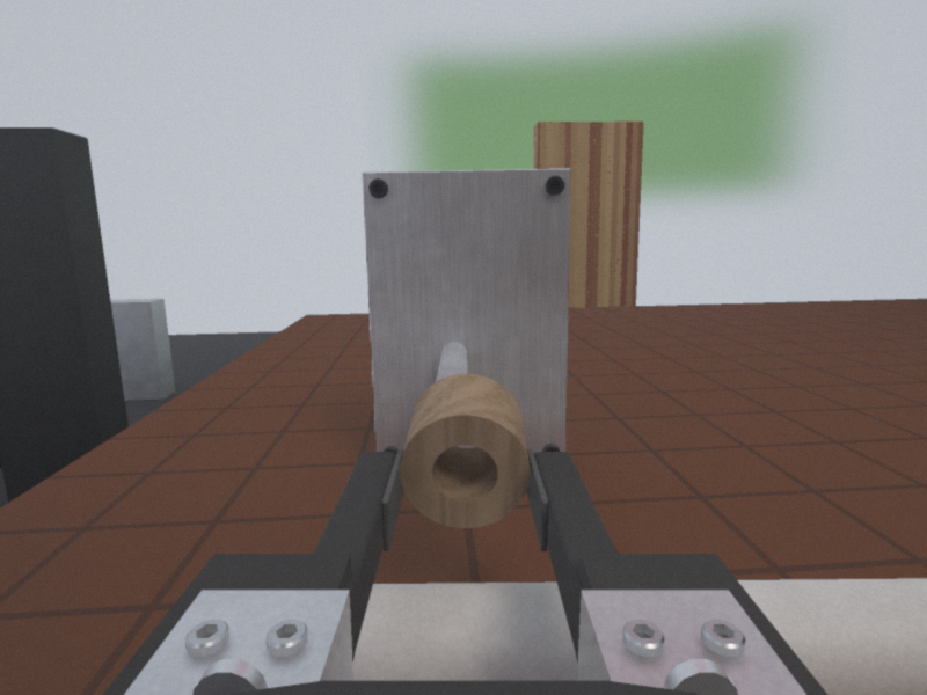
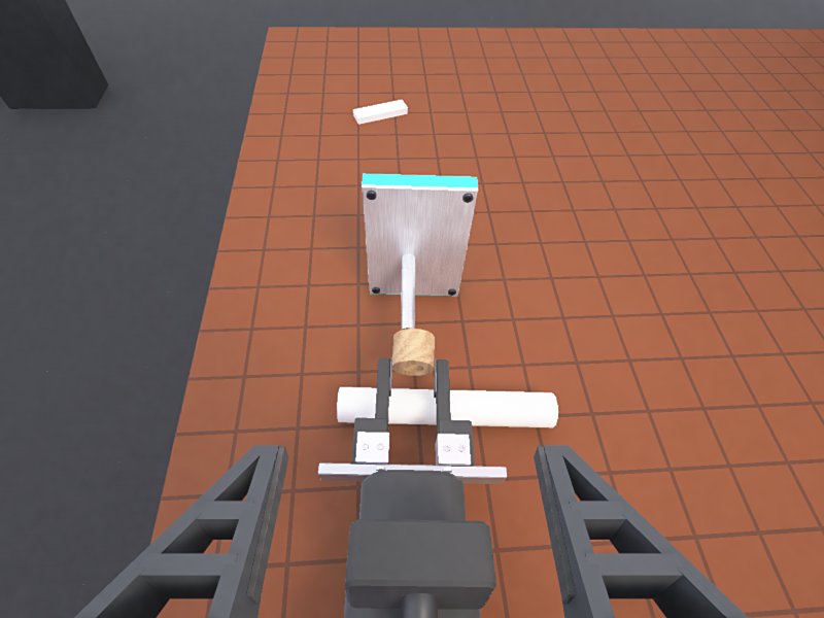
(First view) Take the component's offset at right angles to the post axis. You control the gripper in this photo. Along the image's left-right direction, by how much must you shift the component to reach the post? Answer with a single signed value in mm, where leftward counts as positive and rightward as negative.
+4.3 mm
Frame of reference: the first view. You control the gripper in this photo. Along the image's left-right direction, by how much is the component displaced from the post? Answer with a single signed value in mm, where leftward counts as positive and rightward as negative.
-4.3 mm
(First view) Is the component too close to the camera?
No.
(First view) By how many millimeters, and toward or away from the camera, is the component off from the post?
2.5 mm away from the camera.
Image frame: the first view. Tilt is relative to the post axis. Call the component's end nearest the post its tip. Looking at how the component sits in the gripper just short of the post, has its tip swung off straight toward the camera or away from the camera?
Its tip has swung 8° toward the camera.
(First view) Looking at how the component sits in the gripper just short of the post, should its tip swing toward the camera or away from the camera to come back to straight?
Its tip should swing 8° away from the camera.
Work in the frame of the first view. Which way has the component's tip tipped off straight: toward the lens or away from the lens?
Toward the lens, by 8°.
